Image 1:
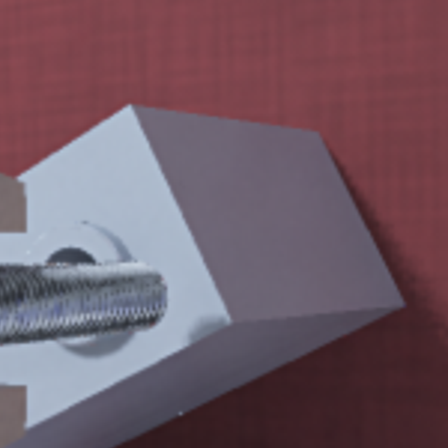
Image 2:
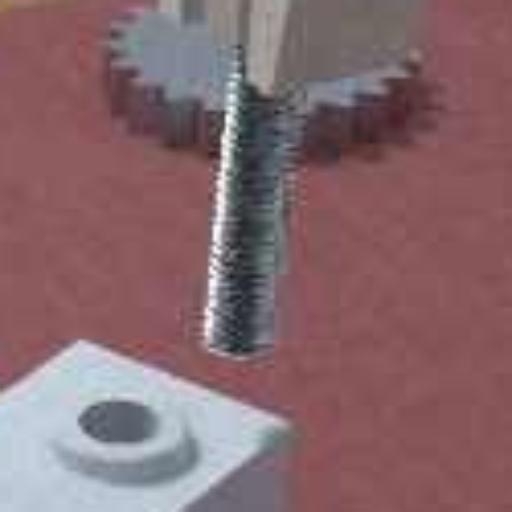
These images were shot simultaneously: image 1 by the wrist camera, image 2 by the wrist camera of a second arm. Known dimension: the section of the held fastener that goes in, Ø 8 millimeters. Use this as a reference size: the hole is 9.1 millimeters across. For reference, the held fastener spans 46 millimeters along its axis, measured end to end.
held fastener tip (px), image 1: (137, 296)
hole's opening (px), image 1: (70, 284)
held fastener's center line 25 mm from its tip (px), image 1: (12, 303)
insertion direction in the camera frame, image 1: [0.62, 0.00, 0.78]
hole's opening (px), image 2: (120, 422)
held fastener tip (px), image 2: (237, 342)
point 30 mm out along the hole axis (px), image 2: (140, 179)
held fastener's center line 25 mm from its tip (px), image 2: (261, 135)
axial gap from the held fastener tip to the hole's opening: 7 mm
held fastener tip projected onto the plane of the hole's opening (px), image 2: (231, 400)
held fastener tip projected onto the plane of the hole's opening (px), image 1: (169, 294)

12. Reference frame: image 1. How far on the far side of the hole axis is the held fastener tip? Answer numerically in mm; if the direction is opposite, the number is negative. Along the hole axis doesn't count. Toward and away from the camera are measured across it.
-13

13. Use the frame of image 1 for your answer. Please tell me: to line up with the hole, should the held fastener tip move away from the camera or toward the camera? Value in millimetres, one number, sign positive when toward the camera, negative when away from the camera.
-13

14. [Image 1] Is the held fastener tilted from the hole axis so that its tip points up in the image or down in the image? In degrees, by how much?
down, 0.2°

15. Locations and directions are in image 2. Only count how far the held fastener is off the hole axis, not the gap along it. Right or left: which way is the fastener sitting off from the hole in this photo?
right

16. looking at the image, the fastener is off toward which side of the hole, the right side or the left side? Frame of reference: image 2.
the right side
